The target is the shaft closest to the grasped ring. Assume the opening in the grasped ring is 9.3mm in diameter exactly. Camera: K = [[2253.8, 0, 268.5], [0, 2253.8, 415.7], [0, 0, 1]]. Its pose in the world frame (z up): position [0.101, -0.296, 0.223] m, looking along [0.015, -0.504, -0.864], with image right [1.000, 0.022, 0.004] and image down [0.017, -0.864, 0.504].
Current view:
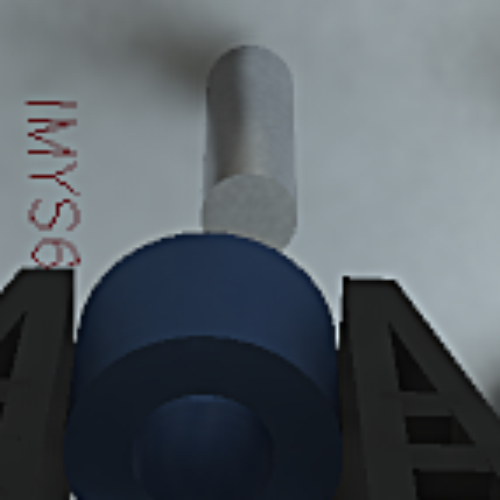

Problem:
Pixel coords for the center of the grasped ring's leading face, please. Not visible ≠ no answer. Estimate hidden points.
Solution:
(206, 344)
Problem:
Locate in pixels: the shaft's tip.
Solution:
(249, 218)
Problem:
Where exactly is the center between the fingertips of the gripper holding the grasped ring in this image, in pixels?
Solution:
(206, 367)
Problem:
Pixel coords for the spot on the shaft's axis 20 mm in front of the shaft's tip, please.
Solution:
(248, 333)
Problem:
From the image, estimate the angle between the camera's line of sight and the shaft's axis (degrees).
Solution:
25
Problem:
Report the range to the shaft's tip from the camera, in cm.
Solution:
18.5 cm
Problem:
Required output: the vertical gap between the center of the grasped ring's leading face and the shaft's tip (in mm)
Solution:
31.1
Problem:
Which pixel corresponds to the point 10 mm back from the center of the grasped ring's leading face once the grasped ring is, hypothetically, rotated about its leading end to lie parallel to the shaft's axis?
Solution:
(203, 417)
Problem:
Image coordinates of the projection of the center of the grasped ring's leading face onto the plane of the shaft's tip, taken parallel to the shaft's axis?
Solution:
(214, 161)
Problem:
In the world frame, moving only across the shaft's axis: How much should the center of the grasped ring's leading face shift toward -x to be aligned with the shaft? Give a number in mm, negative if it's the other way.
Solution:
-2.9
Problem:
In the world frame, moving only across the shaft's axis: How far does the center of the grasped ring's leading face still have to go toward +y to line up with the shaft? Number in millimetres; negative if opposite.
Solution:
-5.0
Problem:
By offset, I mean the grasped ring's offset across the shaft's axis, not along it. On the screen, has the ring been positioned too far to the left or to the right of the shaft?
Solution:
It has been positioned too far to the left.
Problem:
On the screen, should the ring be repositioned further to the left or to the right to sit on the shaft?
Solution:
It should be repositioned further to the right.
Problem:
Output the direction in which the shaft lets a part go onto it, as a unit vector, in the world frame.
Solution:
[0.00, 0.00, -1.00]
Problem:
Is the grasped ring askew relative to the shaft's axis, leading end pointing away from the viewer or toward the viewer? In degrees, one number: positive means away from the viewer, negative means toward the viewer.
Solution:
-2
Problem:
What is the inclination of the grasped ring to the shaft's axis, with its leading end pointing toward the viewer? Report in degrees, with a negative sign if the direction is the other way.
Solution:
2
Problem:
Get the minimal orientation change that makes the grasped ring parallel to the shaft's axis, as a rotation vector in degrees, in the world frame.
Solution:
[-2, 0, 0]
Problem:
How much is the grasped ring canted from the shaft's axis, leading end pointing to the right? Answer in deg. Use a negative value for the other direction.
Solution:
0
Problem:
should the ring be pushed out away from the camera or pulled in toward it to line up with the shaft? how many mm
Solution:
pushed out away from the camera, 5.0 mm
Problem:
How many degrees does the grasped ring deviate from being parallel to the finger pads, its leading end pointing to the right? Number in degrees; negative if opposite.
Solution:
0
